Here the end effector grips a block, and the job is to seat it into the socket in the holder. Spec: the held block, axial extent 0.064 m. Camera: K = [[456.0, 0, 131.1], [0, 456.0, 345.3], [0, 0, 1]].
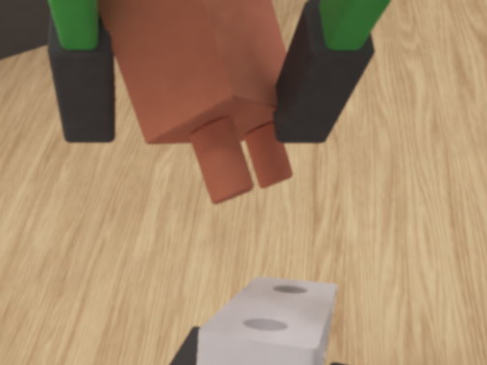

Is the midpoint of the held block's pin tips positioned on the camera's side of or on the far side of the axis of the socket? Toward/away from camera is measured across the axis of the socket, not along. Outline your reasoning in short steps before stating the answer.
Tip at (258, 189), socket at (278, 303)
Gap along the axis ≈ 25.7 mm
Pushed straight in, it lands at (247, 309)
Its miss has a component of 7.7 px towards the camera
Scale that way ≈ 1.19 px/mm
Offset = 7.7 / 1.19 = 6.5 mm
Answer: Camera's side

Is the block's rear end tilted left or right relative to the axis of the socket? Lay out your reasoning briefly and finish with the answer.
Tip at (258, 189)
30 mm back along its center line: (210, 38)
If it were straight, that would be at (274, 16)
The difference has a component of 63.0 px left
At about 5.45 px/mm, that's 63.0 / 5.45 = 11.6 mm
Its rear end leans asin(11.6 / 30) = 23° that way, so its tip points right
Answer: Left

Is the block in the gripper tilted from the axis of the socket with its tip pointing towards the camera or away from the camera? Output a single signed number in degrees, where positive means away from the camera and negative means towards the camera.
-3

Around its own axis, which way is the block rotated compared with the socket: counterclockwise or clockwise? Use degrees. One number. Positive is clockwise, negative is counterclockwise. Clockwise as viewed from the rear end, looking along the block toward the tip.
4

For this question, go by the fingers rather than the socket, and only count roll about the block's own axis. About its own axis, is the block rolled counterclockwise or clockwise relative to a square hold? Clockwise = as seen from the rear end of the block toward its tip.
Clockwise

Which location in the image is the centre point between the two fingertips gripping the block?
(194, 119)

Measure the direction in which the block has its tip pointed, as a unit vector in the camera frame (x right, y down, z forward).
[0.36, 0.91, 0.19]

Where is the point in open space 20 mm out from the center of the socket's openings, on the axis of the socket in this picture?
(289, 216)

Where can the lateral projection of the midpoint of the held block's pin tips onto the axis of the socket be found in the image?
(292, 188)

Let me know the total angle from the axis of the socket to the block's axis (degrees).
23°
